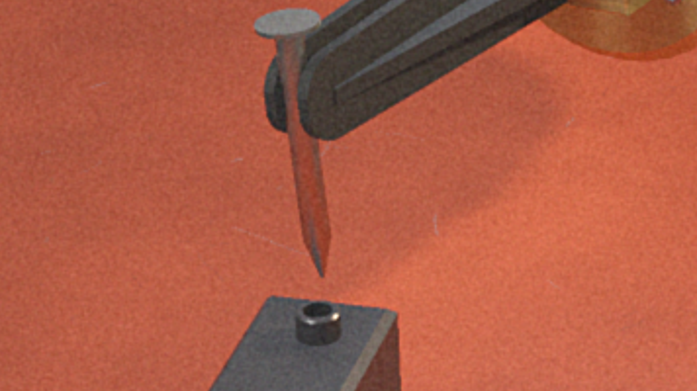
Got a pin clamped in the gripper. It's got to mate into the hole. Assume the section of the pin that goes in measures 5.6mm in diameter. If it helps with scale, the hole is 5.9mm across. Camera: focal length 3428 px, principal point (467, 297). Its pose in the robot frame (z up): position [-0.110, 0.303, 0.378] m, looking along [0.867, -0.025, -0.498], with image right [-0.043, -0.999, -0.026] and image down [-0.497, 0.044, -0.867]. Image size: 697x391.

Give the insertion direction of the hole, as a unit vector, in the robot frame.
[0.00, 0.00, -1.00]

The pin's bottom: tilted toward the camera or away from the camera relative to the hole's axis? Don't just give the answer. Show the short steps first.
Bottom at (322, 277)
50 mm back along its center line: (289, 36)
If it were straight, that would be at (309, 40)
The difference has a component of 6.9 px away from the camera
At about 2.34 px/mm, that's 6.9 / 2.34 = 2.9 mm
Its tail end leans asin(2.9 / 50) = 3° that way, so its bottom points toward the camera
So: Toward

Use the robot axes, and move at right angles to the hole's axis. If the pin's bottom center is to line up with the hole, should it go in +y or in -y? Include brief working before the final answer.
Move right ≈ -1.3 mm, along [0.02, -1.00, 0.00]
Move away from the camera ≈ 2.3 mm, along [1.00, 0.02, 0.00]
y: -1.3 × -1.0 + 2.3 × 0.02 = 1.3 mm
So: +y

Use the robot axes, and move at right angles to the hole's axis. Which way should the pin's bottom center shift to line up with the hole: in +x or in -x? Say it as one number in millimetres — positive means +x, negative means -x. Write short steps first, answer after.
Move right ≈ -1.3 mm, along [0.02, -1.00, 0.00]
Move away from the camera ≈ 2.3 mm, along [1.00, 0.02, 0.00]
x: -1.3 × 0.02 + 2.3 × 1.0 = 2.3 mm
So: 2.3

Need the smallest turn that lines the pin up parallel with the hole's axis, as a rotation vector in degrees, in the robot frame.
[4, -3, 0]

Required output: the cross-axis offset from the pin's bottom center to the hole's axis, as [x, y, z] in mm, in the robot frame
[2.3, 1.4, 0.0]

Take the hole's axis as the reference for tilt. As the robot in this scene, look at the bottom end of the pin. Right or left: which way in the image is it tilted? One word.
right

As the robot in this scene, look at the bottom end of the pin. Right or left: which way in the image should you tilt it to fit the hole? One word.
left
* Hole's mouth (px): (317, 310)
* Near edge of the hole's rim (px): (317, 317)
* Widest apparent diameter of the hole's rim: 31 px
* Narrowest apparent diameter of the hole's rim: 15 px
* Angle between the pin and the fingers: 90 degrees
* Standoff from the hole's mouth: 8.5 mm
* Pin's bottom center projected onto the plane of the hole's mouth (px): (324, 315)
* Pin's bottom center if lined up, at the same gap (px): (315, 271)
